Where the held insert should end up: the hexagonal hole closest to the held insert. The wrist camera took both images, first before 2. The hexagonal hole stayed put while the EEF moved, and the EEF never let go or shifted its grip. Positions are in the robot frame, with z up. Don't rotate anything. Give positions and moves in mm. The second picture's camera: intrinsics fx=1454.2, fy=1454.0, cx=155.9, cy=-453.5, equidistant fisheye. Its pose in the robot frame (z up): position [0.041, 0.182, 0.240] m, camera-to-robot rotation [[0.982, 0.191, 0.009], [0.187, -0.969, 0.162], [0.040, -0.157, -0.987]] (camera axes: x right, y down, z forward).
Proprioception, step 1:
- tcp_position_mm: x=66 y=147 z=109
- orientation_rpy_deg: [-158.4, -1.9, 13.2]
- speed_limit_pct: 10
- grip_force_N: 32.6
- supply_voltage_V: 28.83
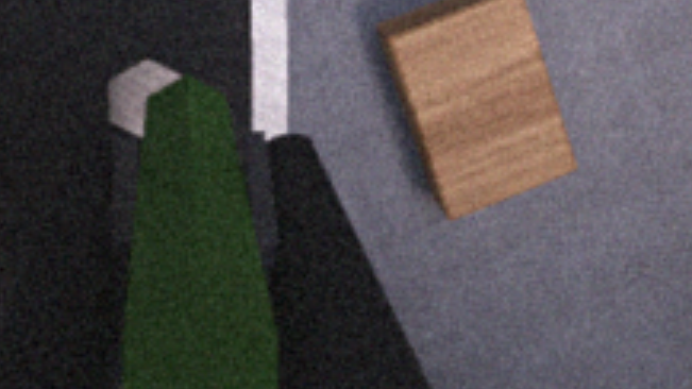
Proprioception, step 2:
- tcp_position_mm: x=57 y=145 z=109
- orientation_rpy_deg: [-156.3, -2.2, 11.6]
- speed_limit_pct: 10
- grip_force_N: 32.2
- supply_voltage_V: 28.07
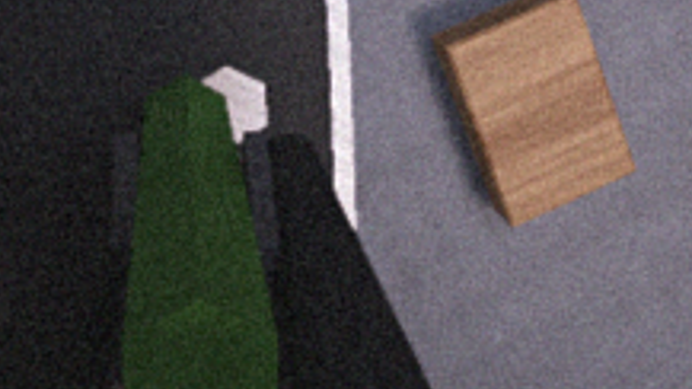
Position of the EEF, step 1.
x=66 y=147 z=109

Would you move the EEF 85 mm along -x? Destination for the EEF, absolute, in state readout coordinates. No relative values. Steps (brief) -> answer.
Now at x=57 y=145 z=109
Move by x=-85 y=0 z=0
x: 57 - 85 = -28
y: 145 + 0 = 145
z: 109 + 0 = 109
Answer: x=-28 y=145 z=109
